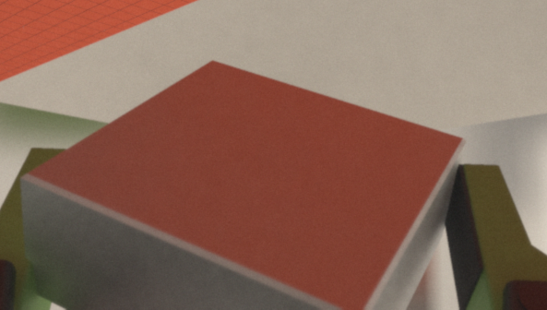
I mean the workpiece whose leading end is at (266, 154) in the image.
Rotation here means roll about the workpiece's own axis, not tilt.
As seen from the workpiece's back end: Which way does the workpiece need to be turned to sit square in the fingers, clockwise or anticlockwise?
Clockwise
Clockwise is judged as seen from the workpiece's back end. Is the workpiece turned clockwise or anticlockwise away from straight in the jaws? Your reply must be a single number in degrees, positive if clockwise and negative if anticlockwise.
-26
